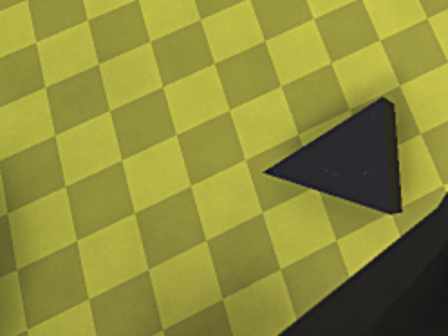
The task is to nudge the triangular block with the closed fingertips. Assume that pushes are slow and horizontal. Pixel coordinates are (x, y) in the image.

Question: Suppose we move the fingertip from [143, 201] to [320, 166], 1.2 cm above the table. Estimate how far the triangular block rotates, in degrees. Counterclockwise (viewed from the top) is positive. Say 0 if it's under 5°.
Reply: 0
